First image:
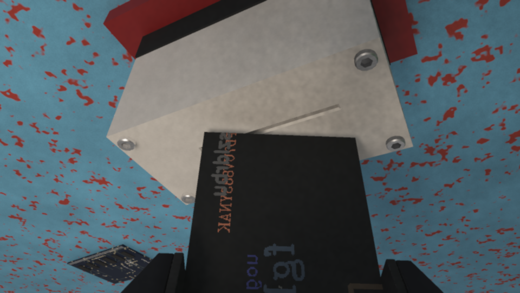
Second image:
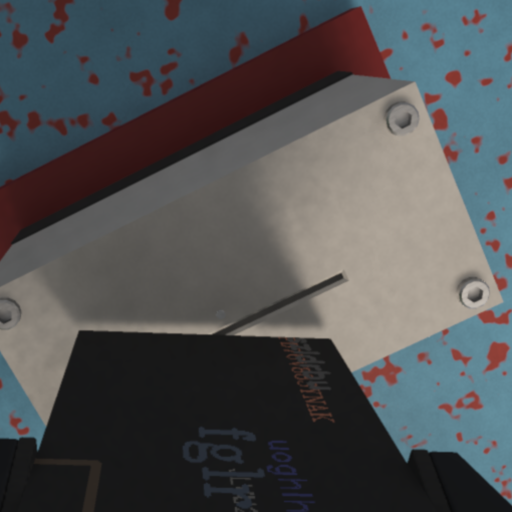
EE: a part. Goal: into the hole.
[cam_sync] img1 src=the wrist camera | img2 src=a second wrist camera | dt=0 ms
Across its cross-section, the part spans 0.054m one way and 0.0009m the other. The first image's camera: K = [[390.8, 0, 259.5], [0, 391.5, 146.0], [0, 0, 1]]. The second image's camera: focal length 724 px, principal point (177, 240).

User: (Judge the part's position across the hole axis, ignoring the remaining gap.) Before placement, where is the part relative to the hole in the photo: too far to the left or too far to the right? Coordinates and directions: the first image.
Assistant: It's too far to the right.
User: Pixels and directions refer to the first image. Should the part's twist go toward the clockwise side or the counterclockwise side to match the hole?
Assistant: counterclockwise
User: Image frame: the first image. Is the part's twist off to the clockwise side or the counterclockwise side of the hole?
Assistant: clockwise
